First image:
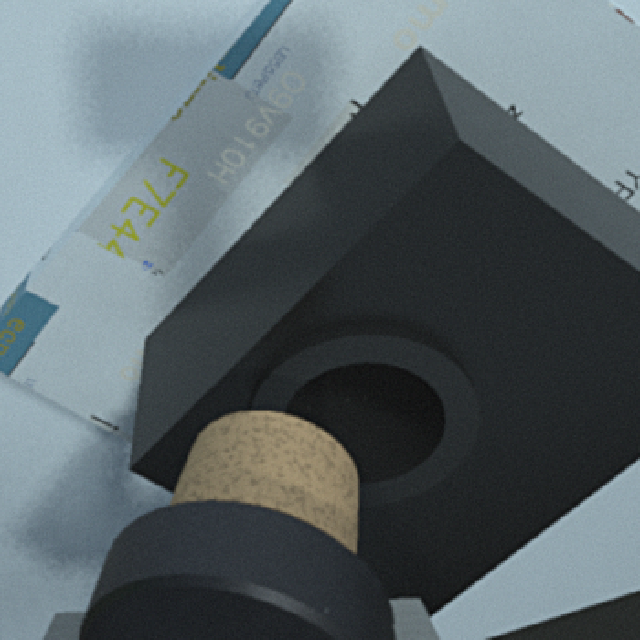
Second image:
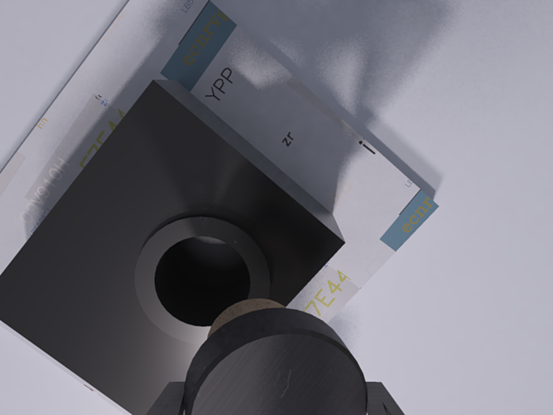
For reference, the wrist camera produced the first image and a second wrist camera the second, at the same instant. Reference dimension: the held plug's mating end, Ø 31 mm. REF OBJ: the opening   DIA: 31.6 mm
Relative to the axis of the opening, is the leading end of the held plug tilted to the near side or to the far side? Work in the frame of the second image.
far side

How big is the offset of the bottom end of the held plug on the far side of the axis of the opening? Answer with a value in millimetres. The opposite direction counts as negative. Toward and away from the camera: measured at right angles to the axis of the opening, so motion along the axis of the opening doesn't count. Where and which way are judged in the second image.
7.3

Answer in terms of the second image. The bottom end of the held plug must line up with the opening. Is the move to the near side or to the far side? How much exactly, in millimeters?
near side, 7.3 mm

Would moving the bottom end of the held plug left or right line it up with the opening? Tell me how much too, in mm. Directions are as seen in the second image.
left, 19.6 mm

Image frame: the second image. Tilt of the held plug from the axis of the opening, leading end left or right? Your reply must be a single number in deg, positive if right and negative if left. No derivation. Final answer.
-11.4

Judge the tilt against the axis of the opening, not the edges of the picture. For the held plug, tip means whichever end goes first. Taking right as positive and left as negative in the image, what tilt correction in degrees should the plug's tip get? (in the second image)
11.4°
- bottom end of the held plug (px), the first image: [273, 474]
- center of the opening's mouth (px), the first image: [363, 425]
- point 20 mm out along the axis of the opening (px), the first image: [377, 512]
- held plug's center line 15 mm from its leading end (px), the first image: [257, 552]
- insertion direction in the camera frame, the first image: [0.00, -0.44, 0.90]
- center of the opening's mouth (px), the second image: [202, 282]
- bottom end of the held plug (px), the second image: [254, 343]
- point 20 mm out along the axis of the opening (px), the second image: [193, 307]
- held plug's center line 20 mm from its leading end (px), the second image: [267, 379]
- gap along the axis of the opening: 21.0 mm
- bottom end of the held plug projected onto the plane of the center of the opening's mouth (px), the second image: [256, 313]
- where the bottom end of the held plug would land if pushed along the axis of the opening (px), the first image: [269, 385]
